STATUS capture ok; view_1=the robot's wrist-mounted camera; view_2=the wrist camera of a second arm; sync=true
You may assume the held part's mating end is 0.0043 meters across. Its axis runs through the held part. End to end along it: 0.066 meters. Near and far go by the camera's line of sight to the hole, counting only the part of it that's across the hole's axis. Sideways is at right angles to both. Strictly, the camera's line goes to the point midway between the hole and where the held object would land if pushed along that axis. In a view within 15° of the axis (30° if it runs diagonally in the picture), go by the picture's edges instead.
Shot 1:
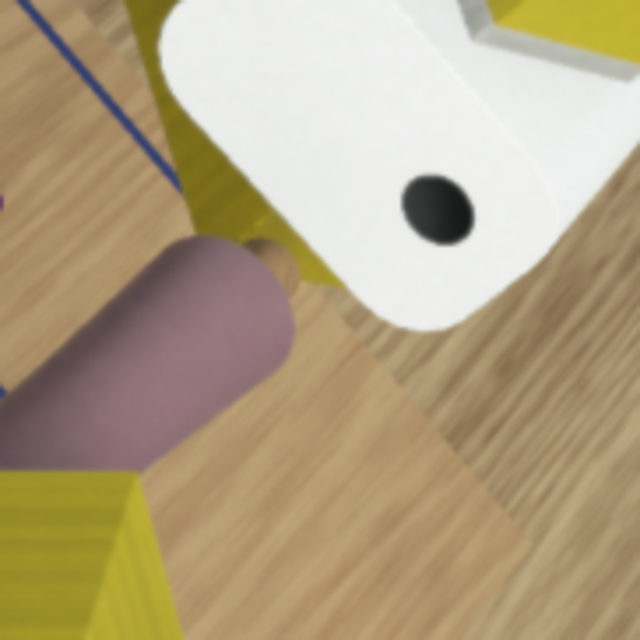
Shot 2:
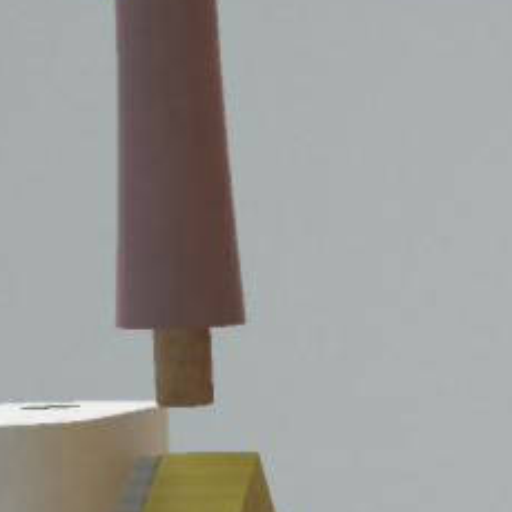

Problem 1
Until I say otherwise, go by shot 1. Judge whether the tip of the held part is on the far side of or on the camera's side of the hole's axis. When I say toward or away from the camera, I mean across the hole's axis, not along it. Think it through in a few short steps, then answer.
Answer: Shot 1: tip at [269, 269], hole at [438, 210]
Shot 2: tip at [185, 404], hole at [50, 407]
Let g be the gap along the axis, d the offset away from shot 1's camera, and s the offset to the right in shot 1
s ≈ -4.7 mm
In shot 1 it looks 9.7 mm out along the axis: 0.57 g + 0.82 d + 0.02 s = 9.7
In shot 2 it looks -0.2 mm out along the axis: 1.0 g - 0.02 d + 0.06 s = -0.2
Solving: g = 0.3 mm, d = 11.7 mm
Answer: Far side
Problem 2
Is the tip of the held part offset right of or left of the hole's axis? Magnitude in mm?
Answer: 4.7 mm left
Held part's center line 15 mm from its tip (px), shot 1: [145, 373]
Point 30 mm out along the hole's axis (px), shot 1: [209, 454]
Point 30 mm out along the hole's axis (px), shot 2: [35, 31]
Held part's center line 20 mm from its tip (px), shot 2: [173, 147]
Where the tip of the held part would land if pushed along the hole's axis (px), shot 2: [185, 407]
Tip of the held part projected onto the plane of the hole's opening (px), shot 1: [271, 267]
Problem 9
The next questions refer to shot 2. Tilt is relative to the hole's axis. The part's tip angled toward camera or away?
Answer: away
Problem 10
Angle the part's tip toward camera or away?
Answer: toward
